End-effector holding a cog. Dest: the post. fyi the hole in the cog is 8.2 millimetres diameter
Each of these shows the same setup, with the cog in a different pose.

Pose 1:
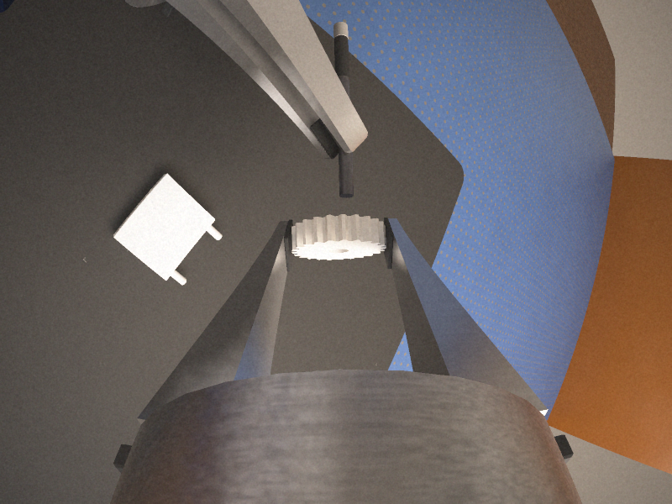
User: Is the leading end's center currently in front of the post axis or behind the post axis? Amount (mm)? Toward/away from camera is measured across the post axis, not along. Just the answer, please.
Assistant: in front, 1 mm
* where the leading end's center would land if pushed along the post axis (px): [337, 195]
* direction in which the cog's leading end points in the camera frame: [-0.05, -0.98, 0.20]

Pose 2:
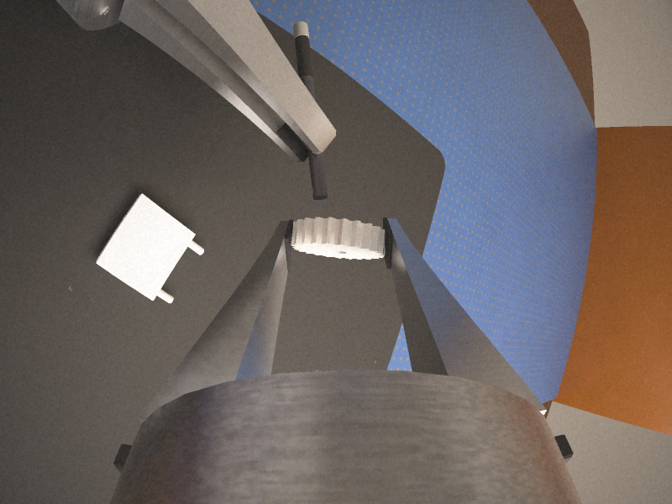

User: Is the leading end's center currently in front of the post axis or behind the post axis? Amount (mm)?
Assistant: behind, 2 mm
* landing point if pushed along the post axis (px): [335, 197]
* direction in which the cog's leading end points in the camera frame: [0.10, -0.98, 0.14]

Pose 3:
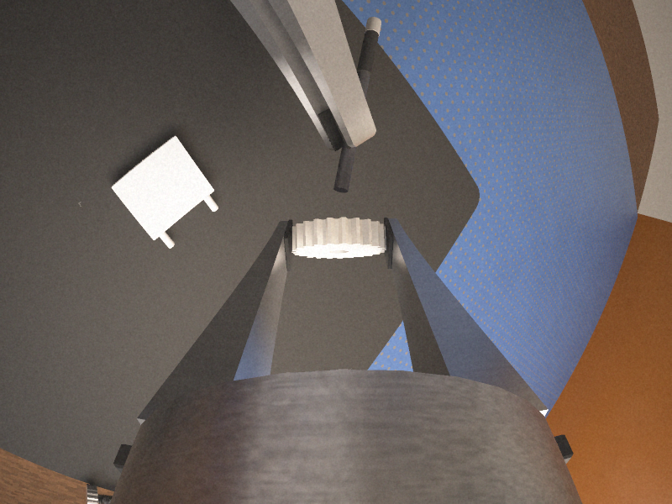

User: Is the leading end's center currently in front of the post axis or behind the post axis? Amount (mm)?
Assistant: behind, 4 mm
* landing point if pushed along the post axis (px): [345, 194]
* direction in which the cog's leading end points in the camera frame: [-0.02, -0.99, 0.16]

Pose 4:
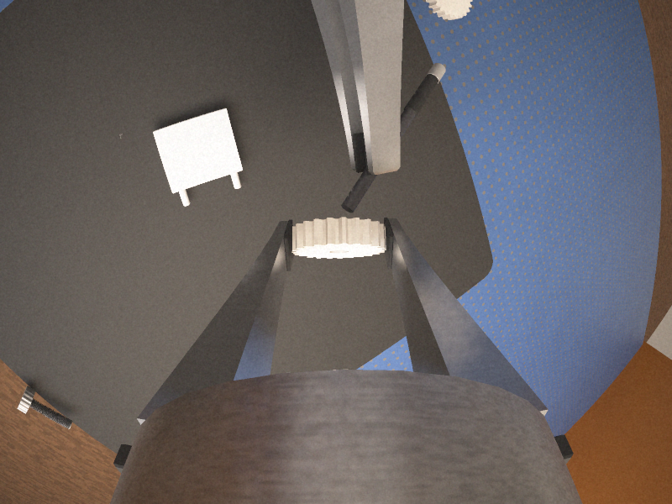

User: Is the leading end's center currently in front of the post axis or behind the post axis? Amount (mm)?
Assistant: in front, 5 mm
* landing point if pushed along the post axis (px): [351, 208]
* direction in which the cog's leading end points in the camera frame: [-0.02, -0.99, 0.16]

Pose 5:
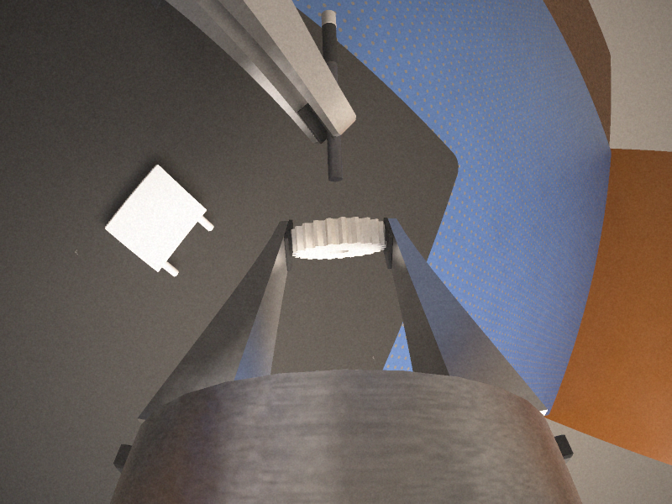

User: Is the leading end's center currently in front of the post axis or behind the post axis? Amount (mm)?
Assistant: behind, 2 mm
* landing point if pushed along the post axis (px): [335, 181]
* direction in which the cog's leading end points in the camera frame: [-0.08, -0.98, 0.16]

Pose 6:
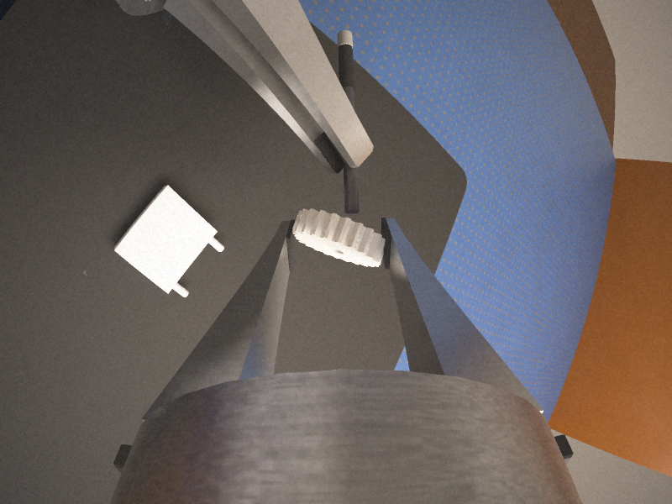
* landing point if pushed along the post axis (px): [342, 212]
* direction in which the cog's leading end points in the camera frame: [0.34, -0.93, 0.16]

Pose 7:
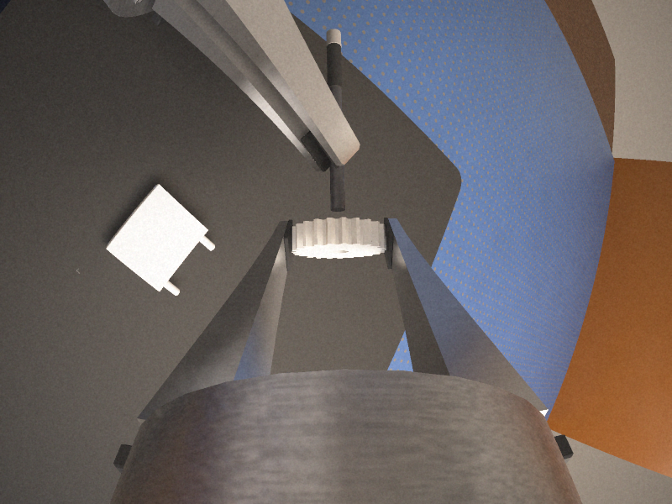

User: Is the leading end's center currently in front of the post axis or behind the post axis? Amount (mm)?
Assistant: 0 mm
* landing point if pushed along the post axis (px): [337, 209]
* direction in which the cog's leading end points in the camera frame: [-0.02, -0.99, 0.16]

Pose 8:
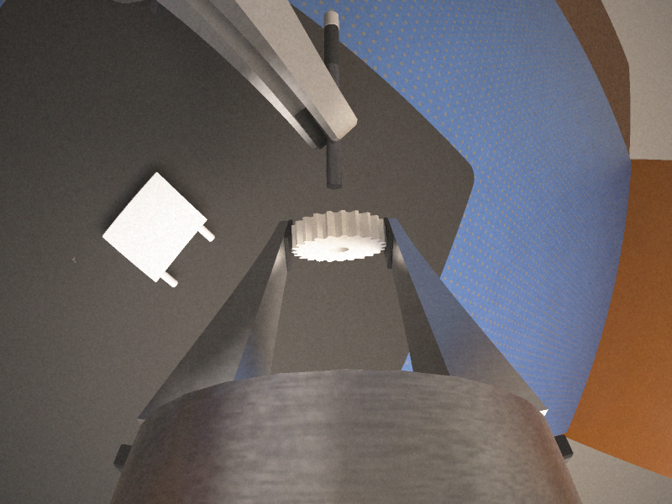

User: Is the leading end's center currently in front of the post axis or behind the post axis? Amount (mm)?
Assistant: behind, 12 mm
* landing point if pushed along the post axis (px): [337, 196]
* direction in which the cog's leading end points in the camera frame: [-0.06, -0.96, 0.26]
